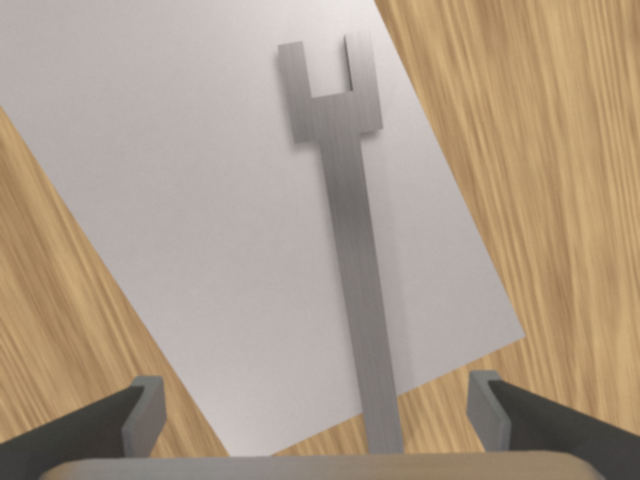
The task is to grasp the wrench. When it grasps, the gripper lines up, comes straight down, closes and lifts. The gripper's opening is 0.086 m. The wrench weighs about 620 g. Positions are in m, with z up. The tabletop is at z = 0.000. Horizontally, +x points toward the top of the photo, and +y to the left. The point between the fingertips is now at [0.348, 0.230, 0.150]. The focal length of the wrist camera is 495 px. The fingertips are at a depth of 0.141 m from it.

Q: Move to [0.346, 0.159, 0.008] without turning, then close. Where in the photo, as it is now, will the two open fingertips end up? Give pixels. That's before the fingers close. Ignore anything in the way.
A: [363, 262] and [514, 260]

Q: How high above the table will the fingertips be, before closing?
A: 0.008 m

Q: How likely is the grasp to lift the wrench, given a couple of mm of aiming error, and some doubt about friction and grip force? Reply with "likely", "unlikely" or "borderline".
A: unlikely

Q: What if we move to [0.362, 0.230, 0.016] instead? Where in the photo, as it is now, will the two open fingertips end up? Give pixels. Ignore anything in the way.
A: [235, 238] and [394, 236]

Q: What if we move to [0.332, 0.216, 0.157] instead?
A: [213, 461] and [519, 455]
